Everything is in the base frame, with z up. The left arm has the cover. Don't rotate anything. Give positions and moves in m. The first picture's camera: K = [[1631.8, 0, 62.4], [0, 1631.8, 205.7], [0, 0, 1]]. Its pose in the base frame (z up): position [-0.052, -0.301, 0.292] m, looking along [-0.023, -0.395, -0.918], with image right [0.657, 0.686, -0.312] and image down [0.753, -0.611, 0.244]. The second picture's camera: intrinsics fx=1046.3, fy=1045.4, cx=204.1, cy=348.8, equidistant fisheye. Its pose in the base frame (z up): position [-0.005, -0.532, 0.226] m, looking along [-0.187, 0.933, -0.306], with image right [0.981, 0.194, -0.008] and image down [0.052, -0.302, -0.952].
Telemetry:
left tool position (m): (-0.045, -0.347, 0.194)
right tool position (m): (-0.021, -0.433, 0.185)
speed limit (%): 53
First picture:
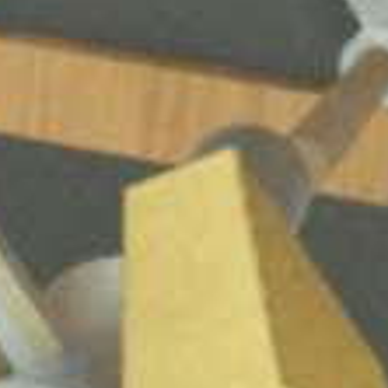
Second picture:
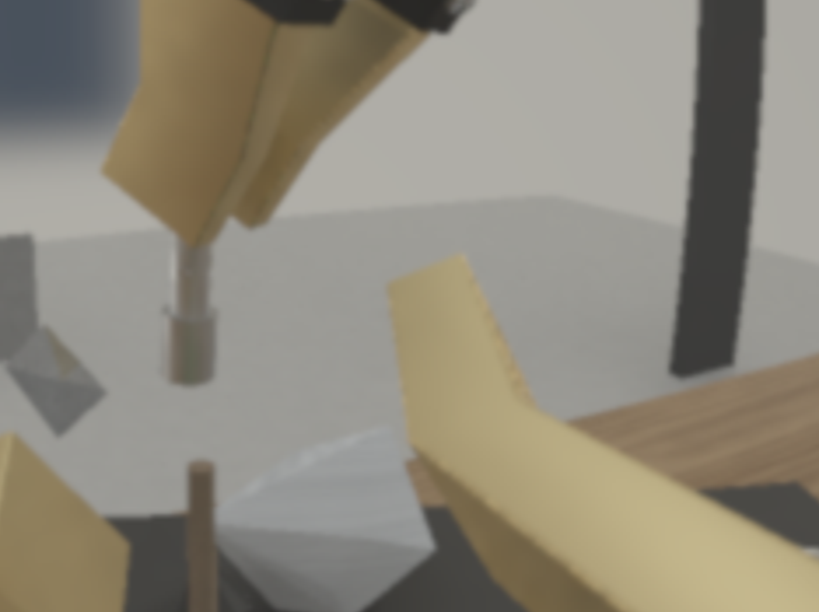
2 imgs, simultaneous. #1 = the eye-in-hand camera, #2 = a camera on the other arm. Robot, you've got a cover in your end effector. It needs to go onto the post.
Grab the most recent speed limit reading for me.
53%
